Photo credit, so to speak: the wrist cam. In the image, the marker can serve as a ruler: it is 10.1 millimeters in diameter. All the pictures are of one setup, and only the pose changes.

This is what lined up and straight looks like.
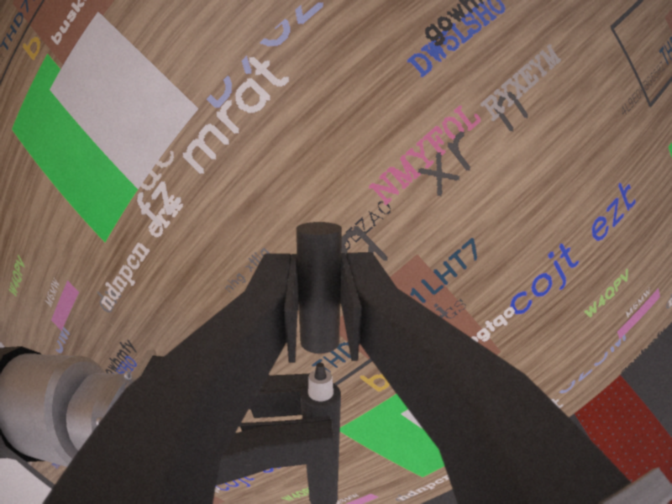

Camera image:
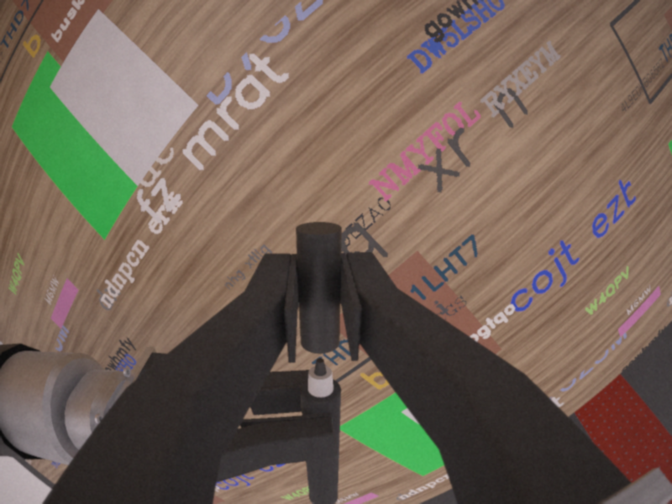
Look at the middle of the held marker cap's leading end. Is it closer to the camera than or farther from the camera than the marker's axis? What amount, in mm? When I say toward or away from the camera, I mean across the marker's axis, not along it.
0.2 mm closer
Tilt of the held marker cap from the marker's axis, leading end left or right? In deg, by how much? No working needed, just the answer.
0°
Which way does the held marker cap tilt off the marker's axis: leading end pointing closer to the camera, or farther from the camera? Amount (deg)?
0°
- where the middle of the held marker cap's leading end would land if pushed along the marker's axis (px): [320, 360]

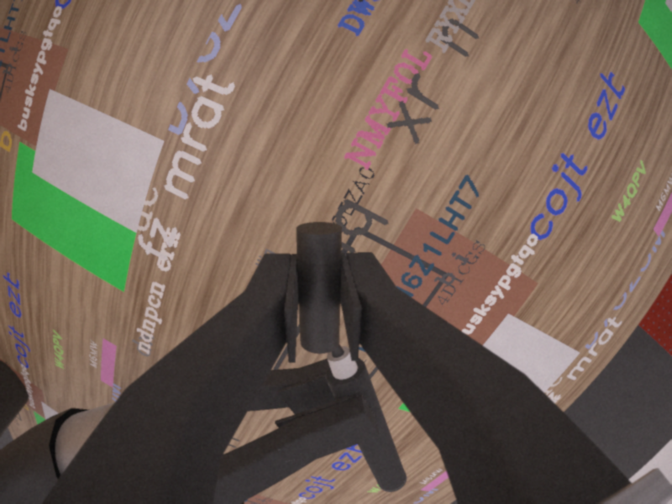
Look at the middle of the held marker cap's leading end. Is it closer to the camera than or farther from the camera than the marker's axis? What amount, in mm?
0.7 mm closer
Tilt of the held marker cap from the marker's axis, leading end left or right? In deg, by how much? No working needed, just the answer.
18° left
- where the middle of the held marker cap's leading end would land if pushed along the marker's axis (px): [321, 347]

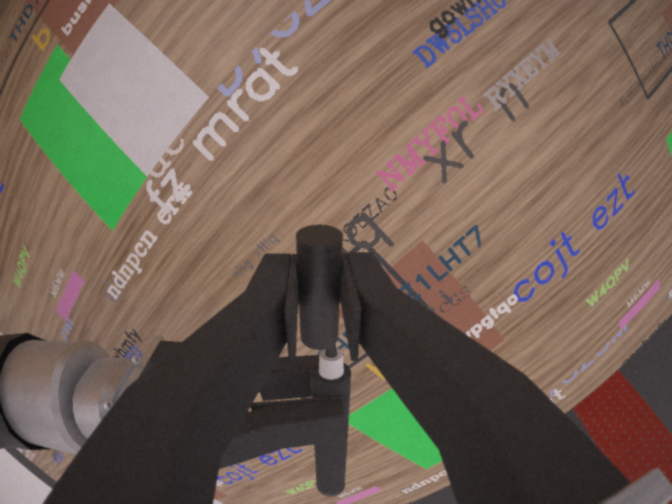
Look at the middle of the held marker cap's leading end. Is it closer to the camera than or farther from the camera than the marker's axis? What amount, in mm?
1.4 mm closer
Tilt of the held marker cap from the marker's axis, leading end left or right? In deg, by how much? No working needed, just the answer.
1° left
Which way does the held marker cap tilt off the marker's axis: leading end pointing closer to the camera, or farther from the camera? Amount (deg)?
10° farther
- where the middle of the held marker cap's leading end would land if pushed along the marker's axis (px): [319, 344]

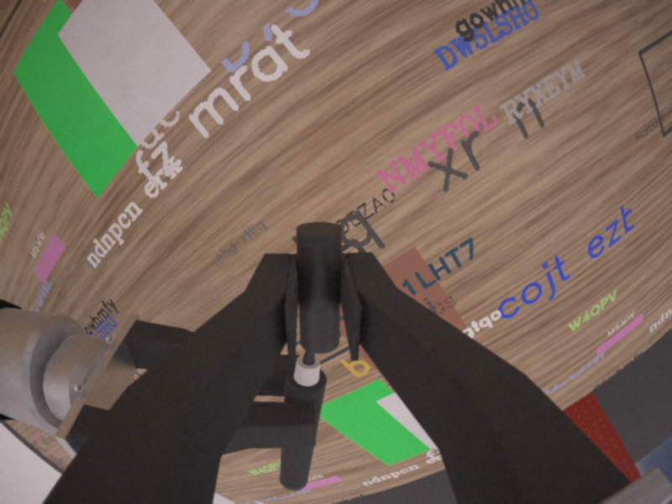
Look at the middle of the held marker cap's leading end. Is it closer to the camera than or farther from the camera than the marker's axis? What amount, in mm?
1.0 mm closer
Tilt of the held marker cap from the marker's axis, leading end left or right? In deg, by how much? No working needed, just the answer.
8° right
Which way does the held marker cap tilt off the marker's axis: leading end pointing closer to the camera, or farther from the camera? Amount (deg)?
4° closer
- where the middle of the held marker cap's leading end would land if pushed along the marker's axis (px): [318, 352]
